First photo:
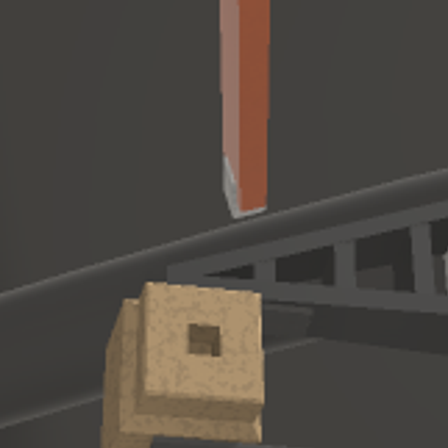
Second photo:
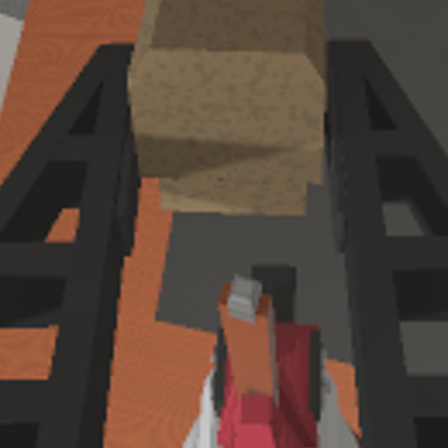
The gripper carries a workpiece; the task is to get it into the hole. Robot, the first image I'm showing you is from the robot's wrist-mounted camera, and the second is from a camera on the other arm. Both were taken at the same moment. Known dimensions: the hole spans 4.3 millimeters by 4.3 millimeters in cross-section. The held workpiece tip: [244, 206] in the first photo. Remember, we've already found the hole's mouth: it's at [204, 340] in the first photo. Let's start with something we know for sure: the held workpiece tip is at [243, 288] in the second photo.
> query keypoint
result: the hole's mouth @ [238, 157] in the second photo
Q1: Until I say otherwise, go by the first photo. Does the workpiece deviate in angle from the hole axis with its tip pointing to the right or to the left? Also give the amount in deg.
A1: 13 deg right
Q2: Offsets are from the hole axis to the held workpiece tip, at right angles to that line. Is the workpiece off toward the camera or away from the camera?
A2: toward the camera
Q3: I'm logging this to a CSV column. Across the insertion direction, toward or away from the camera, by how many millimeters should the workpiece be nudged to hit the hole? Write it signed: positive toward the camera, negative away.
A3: -0.8
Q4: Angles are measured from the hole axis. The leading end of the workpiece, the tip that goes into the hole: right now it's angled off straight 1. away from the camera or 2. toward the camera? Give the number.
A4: 1
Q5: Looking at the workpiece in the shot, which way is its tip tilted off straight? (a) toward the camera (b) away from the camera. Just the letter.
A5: b
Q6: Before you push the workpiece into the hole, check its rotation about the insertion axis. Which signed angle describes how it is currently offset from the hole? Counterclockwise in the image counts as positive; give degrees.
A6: +14°
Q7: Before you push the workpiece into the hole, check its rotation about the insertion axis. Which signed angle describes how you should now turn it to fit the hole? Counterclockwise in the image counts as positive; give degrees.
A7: -14°
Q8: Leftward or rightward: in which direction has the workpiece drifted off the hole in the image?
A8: Leftward
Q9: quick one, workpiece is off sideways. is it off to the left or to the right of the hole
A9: to the left
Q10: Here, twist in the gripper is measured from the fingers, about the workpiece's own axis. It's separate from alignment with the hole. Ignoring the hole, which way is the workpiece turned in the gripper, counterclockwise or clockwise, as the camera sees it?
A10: It's turned counterclockwise in the gripper.
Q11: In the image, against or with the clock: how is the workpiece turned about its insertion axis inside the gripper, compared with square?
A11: against the clock
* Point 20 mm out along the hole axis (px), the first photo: [242, 257]
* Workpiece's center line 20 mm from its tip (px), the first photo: [244, 97]
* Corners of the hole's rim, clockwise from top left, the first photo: [188, 323], [220, 326], [220, 356], [188, 354]
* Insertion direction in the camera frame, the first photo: [-0.26, 0.70, 0.66]
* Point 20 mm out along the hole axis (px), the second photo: [241, 260]
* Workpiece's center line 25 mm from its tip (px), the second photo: [250, 339]
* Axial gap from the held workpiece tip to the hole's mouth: 30.2 mm
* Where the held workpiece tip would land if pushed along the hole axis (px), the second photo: [238, 140]
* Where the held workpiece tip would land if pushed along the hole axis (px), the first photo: [186, 337]
